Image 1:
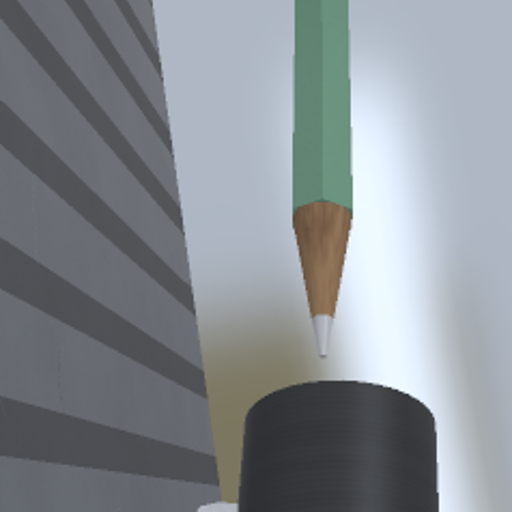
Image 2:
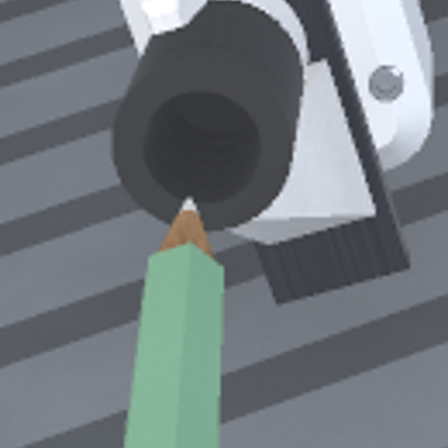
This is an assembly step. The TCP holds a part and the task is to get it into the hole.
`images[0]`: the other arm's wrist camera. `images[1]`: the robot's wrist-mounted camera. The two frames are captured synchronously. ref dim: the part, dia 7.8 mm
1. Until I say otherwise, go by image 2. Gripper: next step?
Tilt the part's back end 5 deg left, pivoting on its leading end. Shift the part 2.2 mm toward the camera. Then slide it straight in.
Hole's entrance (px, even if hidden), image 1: (340, 427)
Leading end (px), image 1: (322, 356)
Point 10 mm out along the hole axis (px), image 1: (342, 342)
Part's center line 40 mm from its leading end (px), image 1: (321, 69)
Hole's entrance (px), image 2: (201, 148)
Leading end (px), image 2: (189, 202)
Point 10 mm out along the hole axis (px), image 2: (190, 186)
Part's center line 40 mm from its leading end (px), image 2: (172, 410)
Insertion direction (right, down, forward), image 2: [0.10, -0.49, 0.86]
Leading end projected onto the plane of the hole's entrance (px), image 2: (199, 168)
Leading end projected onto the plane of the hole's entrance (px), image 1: (320, 432)
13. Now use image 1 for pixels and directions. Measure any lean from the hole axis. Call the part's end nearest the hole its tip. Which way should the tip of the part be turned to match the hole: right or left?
Left
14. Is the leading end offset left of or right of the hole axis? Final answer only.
Left
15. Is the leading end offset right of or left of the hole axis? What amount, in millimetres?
Left, 2.0 mm
